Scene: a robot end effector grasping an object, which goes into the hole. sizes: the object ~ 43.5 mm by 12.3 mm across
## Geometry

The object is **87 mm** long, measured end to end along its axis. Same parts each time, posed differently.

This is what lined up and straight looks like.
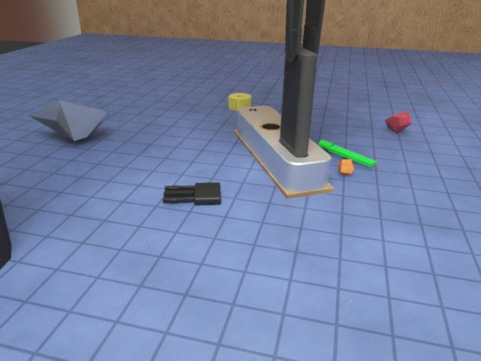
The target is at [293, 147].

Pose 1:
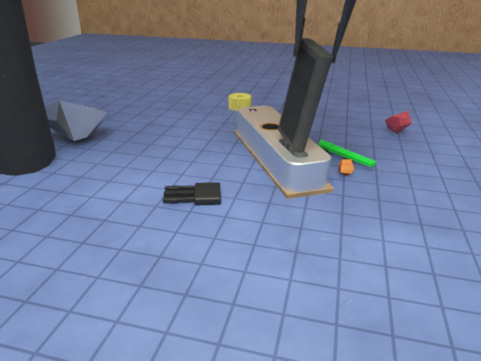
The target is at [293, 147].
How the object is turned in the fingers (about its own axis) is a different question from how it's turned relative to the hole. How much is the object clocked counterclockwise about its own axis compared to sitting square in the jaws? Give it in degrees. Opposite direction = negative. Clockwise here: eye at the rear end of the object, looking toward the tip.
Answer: +31
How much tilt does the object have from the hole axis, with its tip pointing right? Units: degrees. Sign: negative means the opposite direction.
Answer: -10
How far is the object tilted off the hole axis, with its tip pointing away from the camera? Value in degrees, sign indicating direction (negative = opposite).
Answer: +6
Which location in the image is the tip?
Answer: [290, 139]
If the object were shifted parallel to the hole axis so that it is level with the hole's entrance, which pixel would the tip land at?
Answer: [290, 145]
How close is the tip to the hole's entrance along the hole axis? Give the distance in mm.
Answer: 5.6 mm

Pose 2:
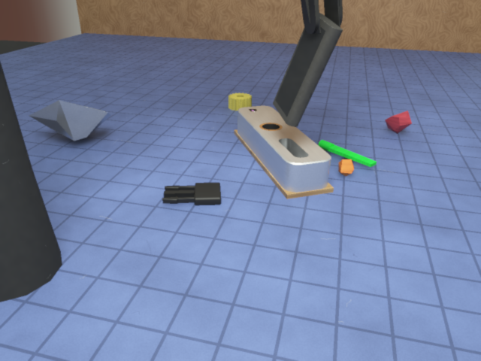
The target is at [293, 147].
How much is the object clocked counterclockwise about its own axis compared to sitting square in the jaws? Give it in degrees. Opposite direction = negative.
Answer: -4
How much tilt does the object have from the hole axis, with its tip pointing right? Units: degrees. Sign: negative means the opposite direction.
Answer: -19
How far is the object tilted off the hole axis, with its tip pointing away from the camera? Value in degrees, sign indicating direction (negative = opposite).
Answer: +4
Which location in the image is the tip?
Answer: [284, 114]
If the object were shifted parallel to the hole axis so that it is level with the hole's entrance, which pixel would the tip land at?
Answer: [282, 143]
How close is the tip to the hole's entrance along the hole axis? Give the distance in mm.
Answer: 28.6 mm

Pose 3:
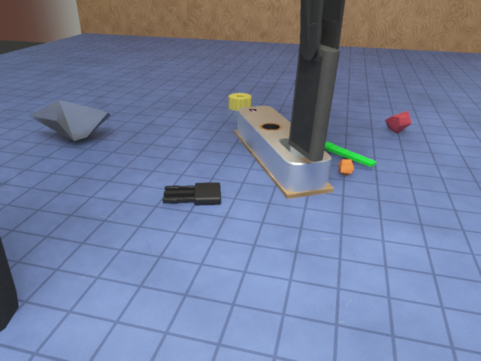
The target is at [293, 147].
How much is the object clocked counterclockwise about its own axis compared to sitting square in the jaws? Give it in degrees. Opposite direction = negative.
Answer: 0
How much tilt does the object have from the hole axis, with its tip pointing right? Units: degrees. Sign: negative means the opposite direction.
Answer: -2
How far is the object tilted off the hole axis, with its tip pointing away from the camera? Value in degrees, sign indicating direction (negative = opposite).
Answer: -1
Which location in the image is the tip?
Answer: [304, 151]
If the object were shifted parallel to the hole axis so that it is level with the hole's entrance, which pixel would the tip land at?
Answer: [304, 159]
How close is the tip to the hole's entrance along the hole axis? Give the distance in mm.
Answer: 8.1 mm

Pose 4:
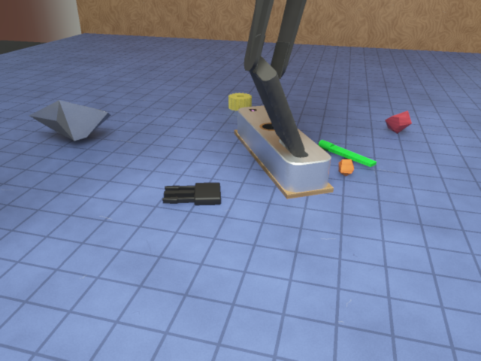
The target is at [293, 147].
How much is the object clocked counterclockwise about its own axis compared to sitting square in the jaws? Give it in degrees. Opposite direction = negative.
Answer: +11
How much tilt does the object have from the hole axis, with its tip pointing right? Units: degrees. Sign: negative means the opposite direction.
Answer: +18
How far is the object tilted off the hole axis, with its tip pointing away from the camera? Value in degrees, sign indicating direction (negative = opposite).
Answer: +26
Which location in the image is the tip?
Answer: [289, 140]
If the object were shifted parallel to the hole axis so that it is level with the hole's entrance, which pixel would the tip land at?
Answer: [289, 147]
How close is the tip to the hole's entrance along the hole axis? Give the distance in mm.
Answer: 6.8 mm

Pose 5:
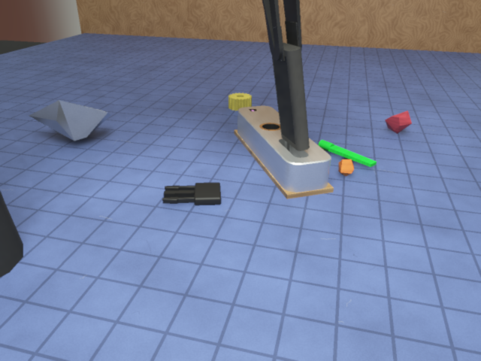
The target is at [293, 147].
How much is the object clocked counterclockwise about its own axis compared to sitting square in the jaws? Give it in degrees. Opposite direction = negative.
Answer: 0
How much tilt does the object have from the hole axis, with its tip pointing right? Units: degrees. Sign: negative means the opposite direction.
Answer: +10
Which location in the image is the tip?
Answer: [295, 142]
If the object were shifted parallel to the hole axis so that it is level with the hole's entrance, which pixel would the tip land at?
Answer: [294, 146]
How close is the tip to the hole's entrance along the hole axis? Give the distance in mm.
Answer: 4.0 mm

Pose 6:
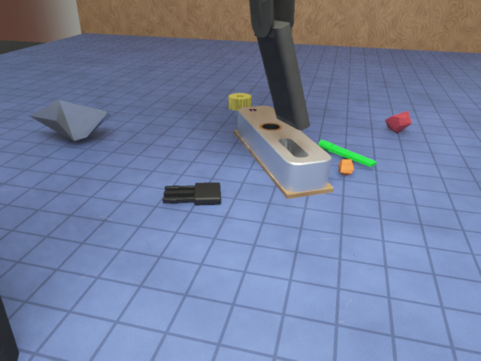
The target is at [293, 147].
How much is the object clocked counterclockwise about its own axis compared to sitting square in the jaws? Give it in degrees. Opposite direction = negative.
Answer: -13
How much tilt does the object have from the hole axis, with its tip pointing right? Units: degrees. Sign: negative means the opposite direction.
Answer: +15
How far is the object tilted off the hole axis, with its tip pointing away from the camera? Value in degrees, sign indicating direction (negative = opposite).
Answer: +8
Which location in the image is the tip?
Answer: [292, 121]
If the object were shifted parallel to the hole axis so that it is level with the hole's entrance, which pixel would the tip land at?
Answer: [290, 147]
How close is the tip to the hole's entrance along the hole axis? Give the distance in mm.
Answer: 25.7 mm
